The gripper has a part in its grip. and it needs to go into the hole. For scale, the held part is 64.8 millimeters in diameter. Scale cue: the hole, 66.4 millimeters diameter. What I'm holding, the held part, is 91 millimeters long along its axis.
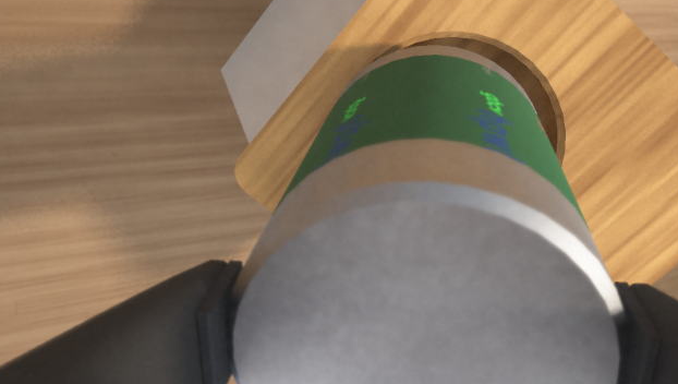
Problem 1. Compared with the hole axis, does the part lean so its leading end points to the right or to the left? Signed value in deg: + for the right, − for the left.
1

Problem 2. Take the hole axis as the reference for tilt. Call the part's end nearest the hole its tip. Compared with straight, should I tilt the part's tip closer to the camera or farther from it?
Farther from the camera.

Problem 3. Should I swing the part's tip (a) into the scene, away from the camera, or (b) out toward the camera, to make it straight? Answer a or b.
a
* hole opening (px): (449, 147)
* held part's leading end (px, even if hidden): (432, 150)
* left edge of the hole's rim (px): (342, 151)
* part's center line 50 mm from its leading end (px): (428, 236)
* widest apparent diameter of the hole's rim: 216 px
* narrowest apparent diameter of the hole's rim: 203 px
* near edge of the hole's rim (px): (446, 38)
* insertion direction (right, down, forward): [0.05, -0.37, 0.93]
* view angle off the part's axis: 23°
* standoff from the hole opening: 2.7 mm
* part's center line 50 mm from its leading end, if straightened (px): (432, 227)
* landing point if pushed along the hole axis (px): (432, 147)
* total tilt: 3°
